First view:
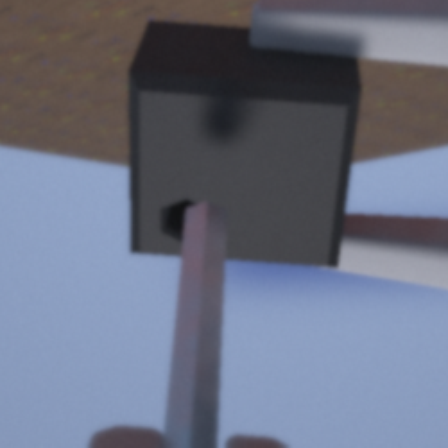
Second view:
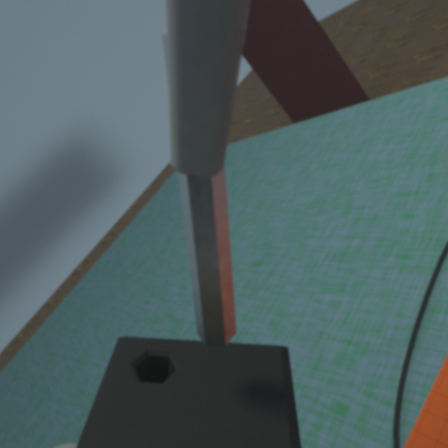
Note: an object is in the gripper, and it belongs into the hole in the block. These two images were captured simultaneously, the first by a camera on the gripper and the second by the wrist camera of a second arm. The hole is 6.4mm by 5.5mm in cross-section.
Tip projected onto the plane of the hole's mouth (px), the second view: (213, 386)
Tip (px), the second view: (217, 335)
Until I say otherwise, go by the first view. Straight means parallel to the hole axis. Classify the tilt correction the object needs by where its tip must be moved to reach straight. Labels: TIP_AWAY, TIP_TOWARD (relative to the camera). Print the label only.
TIP_AWAY
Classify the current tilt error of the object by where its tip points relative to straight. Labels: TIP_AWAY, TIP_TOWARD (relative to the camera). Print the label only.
TIP_TOWARD
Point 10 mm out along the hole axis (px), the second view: (155, 311)
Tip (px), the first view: (206, 215)
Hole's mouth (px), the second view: (155, 365)
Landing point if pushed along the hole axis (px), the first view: (214, 166)
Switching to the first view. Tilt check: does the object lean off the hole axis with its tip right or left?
Left
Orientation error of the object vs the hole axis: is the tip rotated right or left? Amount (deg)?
Left, 4.2 deg
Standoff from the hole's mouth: 9.3 mm
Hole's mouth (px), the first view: (186, 221)
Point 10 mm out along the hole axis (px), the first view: (174, 277)
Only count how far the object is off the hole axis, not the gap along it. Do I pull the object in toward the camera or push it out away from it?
Push it out away from the camera, 9.4 mm.
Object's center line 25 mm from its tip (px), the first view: (191, 428)
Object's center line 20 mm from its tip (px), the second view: (204, 206)
